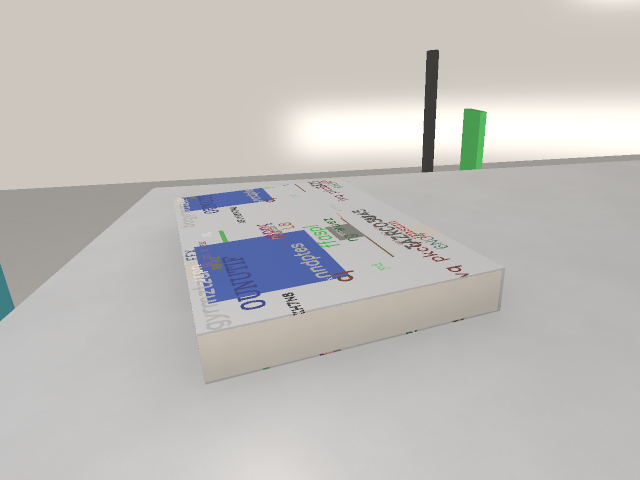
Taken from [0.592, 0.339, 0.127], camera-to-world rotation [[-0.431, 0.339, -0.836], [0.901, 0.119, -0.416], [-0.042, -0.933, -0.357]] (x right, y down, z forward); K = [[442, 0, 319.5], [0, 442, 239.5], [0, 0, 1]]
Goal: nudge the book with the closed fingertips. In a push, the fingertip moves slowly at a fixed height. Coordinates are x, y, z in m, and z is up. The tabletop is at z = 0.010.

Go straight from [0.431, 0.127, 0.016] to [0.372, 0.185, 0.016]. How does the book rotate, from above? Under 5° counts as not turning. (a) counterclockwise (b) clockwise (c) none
c
